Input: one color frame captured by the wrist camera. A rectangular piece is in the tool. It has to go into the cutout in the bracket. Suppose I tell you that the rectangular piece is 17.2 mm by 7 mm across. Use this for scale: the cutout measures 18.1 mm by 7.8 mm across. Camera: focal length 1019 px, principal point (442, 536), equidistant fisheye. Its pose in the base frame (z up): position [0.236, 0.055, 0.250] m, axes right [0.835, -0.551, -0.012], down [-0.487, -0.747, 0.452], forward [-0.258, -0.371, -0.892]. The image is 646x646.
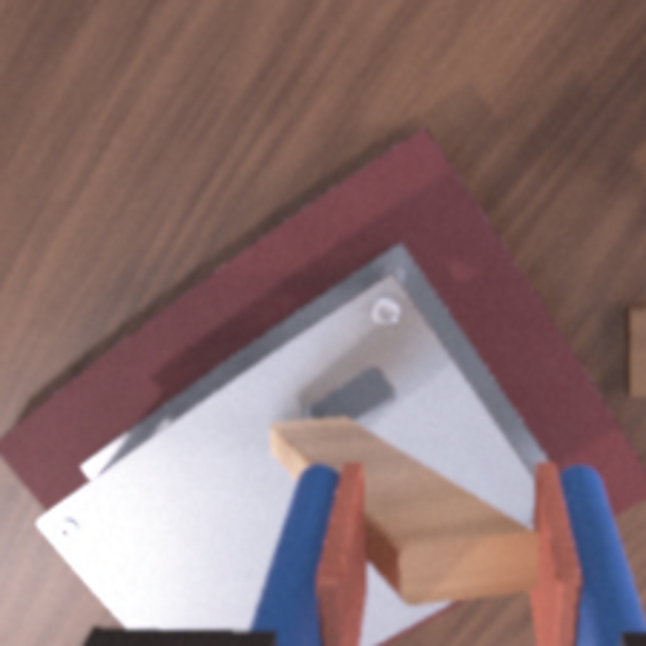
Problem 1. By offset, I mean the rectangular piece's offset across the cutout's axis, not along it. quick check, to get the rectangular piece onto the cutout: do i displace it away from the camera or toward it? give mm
toward the camera, 7.8 mm
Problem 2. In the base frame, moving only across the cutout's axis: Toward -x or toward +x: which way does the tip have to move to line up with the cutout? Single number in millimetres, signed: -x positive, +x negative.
-9.7
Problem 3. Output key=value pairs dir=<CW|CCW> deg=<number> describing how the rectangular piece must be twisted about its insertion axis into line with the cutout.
dir=CCW deg=33
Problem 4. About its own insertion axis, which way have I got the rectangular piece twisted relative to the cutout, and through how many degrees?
Clockwise, through 33 degrees.
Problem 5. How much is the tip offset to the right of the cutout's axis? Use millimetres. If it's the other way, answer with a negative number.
-5.7
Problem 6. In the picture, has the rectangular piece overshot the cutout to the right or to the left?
It has overshot to the left.
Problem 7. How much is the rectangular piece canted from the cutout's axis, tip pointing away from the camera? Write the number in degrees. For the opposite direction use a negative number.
18
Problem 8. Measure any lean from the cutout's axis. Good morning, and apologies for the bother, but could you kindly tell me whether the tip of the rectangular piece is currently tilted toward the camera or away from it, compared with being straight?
Away
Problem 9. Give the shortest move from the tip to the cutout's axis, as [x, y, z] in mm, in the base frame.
[9.7, 0.2, 0.0]
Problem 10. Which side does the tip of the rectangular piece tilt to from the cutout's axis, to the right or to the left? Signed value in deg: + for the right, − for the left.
-13
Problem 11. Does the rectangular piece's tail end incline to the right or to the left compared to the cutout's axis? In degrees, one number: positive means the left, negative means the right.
-13
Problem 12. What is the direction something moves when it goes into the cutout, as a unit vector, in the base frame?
[0.00, 0.00, -1.00]
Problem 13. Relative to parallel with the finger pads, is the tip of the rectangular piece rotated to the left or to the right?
Left
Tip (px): (310, 436)
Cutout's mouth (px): (350, 404)
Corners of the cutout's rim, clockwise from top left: (304, 412), (374, 366), (396, 396), (326, 440)
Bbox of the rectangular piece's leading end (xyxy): [269, 416, 351, 456]
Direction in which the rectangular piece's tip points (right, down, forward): [-0.30, -0.24, 0.92]
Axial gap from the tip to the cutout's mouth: 4.2 mm
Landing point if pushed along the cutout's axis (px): (313, 428)
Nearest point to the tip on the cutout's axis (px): (348, 411)
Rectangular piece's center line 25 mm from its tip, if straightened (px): (293, 484)
